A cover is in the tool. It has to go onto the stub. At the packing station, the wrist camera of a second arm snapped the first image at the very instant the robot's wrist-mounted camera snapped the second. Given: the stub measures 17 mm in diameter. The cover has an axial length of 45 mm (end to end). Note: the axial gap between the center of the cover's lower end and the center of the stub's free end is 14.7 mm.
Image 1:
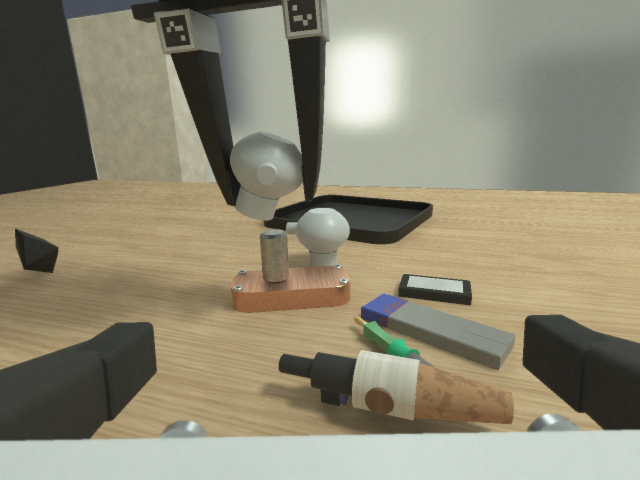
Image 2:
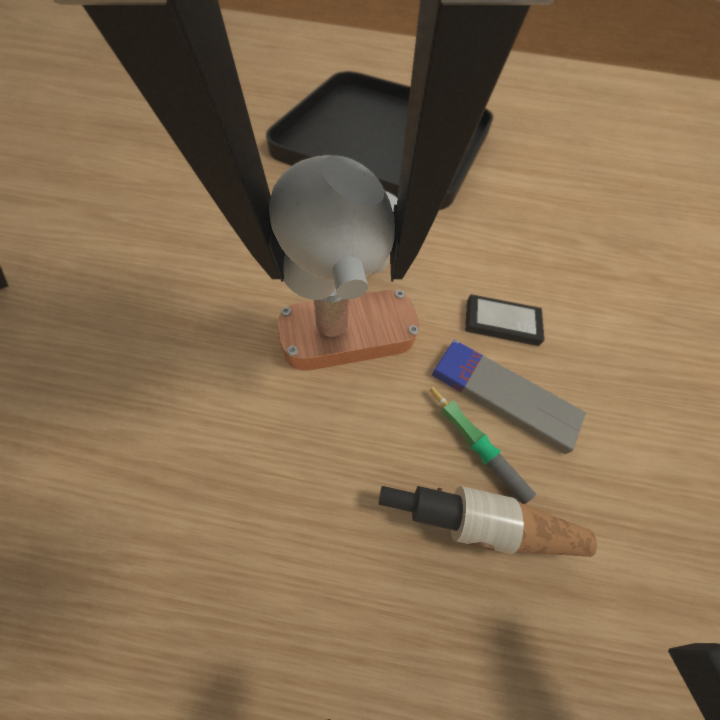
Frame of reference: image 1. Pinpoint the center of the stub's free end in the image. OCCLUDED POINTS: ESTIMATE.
(273, 232)
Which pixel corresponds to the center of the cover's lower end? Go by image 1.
(254, 212)
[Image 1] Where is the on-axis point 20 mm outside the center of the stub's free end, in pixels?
(271, 200)
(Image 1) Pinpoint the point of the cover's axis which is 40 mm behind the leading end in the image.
(274, 146)
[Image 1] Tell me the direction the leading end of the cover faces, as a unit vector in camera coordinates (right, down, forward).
[-0.34, 0.88, 0.32]
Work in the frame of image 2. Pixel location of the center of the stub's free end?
(330, 284)
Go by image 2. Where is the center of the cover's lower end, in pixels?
(308, 276)
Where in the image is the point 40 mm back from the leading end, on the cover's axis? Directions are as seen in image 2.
(347, 193)
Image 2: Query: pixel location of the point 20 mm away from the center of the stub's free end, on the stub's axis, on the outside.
(329, 250)
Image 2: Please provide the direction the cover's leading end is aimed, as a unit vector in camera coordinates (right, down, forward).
[-0.42, 0.45, 0.79]
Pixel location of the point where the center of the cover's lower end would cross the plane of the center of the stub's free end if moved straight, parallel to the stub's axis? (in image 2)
(311, 300)
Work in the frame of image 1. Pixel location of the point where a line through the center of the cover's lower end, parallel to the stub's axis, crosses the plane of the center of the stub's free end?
(255, 236)
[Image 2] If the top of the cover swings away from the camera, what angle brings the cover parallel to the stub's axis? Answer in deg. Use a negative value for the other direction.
3
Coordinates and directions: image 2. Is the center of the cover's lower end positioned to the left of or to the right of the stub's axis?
Left
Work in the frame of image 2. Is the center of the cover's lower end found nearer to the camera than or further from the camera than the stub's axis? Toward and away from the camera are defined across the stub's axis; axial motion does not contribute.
Nearer
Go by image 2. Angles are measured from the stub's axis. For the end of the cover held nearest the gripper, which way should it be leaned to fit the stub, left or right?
left
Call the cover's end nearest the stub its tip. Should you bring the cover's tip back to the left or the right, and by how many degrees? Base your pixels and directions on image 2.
The right, 21°
